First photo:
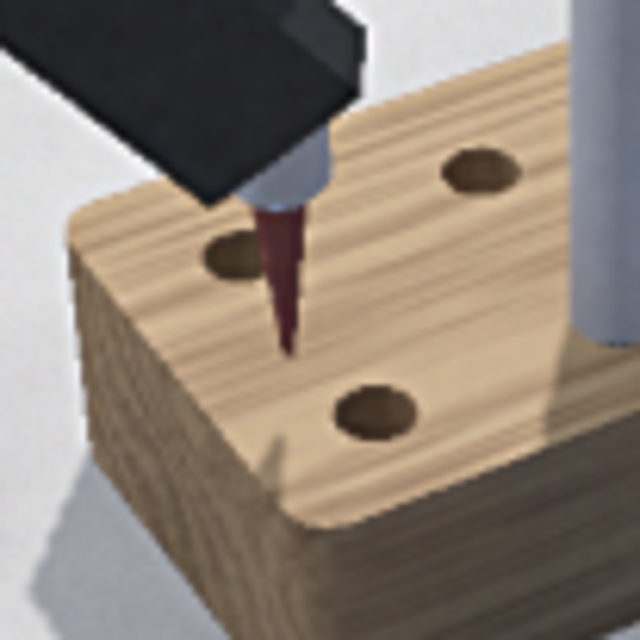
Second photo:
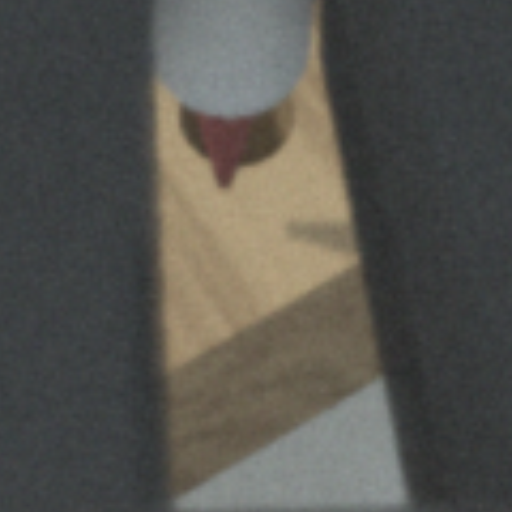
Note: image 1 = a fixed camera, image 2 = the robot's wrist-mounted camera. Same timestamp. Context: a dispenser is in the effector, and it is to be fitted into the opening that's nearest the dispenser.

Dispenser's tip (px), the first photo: (288, 353)
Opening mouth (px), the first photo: (375, 413)
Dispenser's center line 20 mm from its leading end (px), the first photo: (278, 196)
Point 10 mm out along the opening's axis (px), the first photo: (372, 338)
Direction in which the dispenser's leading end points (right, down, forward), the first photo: [-0.10, 0.72, 0.68]
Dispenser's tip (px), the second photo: (223, 182)
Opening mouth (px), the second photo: (236, 114)
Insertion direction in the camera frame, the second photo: [0.01, 0.44, 0.90]
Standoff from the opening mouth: 6.9 mm
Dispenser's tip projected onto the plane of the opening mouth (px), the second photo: (222, 219)
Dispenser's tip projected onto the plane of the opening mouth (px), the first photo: (292, 404)

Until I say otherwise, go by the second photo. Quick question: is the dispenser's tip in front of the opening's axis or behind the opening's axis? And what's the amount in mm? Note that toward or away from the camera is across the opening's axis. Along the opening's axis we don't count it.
In front, 8.3 mm
